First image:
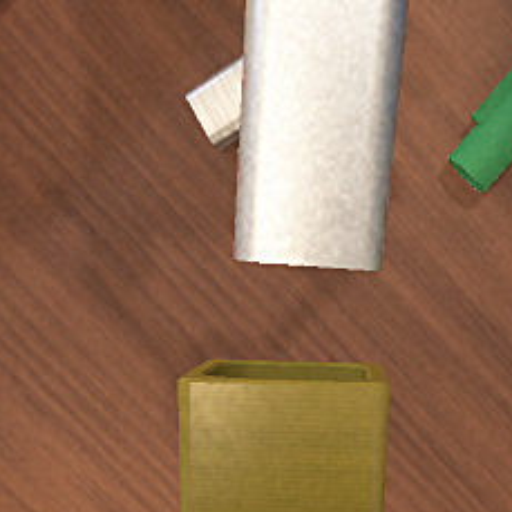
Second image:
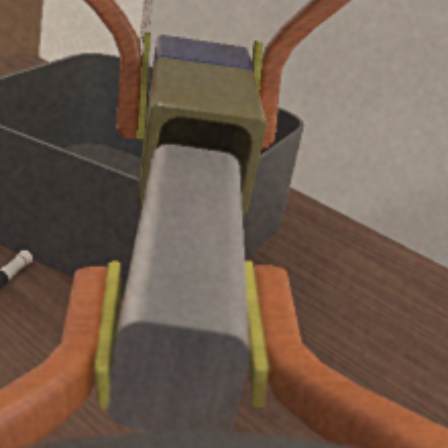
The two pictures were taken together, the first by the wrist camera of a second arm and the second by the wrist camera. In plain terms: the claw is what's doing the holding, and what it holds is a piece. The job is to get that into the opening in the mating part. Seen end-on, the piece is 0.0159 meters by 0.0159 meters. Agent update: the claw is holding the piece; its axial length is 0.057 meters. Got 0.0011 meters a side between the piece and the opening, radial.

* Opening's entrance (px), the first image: [289, 369]
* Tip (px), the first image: [309, 262]
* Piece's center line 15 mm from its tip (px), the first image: [320, 114]
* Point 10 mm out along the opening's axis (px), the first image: [290, 279]
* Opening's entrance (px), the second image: [200, 163]
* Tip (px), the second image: [191, 188]
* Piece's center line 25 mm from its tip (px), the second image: [186, 253]
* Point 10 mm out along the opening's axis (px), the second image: [202, 186]
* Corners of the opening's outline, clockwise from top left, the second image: [161, 114], [255, 127], [237, 209], [149, 197]
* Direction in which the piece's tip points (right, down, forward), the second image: [0.04, -0.42, 0.91]
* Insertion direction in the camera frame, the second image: [-0.01, -0.48, 0.88]
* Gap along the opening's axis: 11.9 mm
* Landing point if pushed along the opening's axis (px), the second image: [190, 160]
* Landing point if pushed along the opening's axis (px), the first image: [306, 370]
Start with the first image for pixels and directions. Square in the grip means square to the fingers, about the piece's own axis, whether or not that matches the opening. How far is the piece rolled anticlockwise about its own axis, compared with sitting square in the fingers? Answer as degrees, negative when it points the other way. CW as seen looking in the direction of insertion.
-9
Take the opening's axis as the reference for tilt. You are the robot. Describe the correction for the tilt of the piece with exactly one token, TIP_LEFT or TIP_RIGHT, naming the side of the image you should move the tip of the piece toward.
TIP_RIGHT
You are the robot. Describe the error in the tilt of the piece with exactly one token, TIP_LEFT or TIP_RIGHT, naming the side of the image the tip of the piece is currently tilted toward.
TIP_LEFT
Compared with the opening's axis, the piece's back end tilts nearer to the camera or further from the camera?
Nearer
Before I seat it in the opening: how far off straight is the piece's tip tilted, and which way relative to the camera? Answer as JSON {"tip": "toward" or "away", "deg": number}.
{"tip": "away", "deg": 3}
